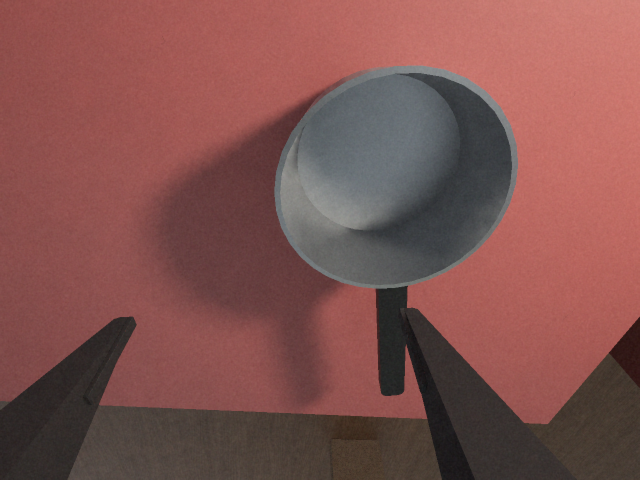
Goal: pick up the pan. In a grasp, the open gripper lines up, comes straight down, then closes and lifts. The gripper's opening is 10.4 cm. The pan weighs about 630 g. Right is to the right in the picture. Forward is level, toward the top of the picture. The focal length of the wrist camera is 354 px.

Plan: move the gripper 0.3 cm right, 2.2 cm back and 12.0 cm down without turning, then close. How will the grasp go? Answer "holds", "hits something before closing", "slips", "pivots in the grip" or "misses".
pivots in the grip

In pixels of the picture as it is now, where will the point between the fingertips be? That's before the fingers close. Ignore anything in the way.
(290, 216)

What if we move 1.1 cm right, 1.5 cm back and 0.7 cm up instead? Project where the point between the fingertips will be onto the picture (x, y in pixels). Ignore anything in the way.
(297, 355)

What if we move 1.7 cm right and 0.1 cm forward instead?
(309, 313)
